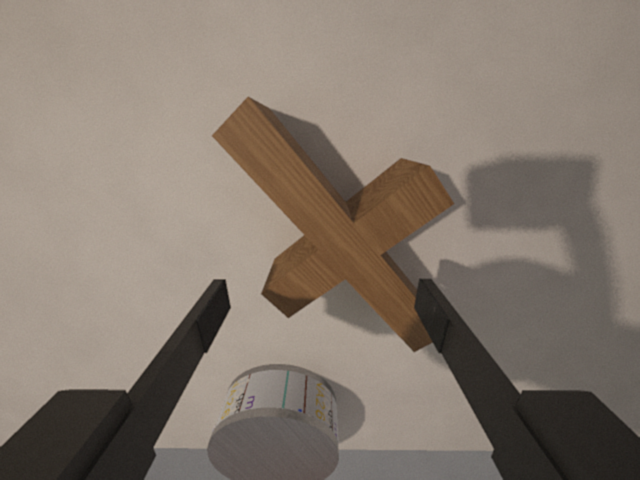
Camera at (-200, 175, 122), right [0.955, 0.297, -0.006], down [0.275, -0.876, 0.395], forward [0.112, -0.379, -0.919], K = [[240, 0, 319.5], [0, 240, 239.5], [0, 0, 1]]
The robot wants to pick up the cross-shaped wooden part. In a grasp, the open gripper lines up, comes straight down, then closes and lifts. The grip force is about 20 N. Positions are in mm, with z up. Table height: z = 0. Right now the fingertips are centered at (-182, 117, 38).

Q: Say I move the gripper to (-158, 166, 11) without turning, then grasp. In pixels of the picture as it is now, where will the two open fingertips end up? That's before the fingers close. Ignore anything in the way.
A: (317, 188) and (489, 187)

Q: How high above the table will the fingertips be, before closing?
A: 11 mm

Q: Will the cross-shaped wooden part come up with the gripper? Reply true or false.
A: false

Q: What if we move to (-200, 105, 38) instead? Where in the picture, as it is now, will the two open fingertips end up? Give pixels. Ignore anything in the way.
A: (183, 306) and (365, 306)

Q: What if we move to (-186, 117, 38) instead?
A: (219, 291) and (407, 291)
